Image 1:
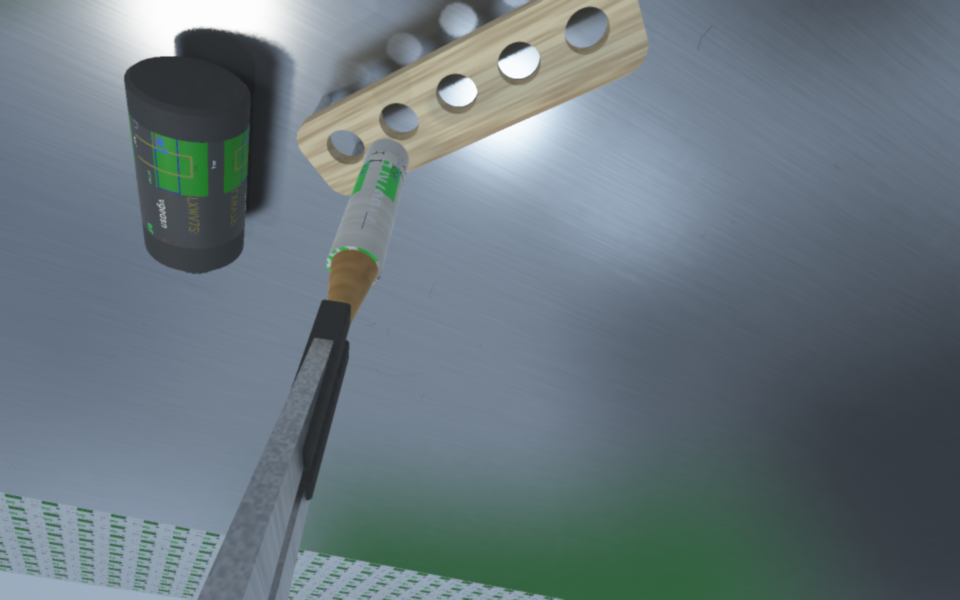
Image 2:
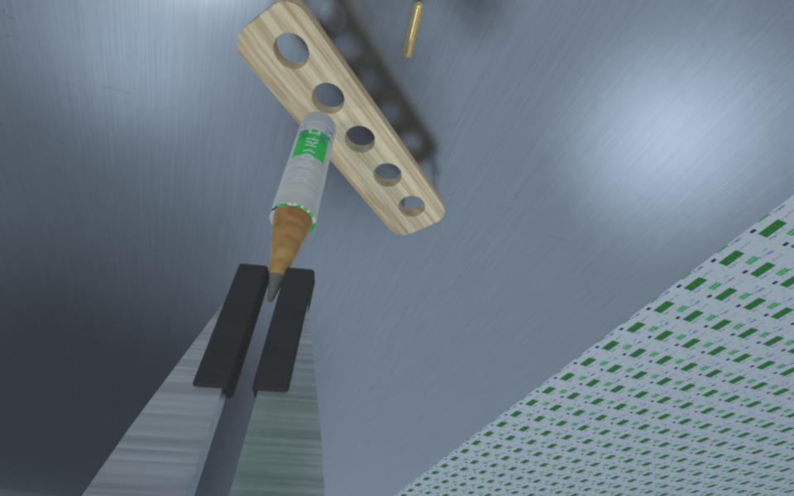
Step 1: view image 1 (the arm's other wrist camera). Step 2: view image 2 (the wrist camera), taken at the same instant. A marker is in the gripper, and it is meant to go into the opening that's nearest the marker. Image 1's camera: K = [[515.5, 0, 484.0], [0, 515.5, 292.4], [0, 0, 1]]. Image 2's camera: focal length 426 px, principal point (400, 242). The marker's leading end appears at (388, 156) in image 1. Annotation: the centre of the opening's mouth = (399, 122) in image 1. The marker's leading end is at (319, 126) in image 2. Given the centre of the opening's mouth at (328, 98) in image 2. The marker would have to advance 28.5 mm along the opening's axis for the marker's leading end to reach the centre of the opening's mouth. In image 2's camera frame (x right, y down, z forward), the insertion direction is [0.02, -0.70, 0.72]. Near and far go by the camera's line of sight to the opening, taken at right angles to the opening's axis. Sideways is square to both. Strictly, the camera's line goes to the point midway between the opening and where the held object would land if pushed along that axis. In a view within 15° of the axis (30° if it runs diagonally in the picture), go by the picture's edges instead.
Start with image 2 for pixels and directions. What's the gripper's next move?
It's lined up and straight, so push it straight in.
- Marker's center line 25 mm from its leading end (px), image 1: (377, 192)
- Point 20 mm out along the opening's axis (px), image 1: (392, 145)
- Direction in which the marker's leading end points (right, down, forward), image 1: [0.02, -0.69, 0.73]
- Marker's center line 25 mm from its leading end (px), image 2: (310, 156)
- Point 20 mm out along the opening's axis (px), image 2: (322, 117)
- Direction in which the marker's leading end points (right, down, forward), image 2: [0.00, -0.70, 0.72]
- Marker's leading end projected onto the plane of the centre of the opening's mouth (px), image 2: (327, 98)
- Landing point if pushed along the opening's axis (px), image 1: (398, 122)
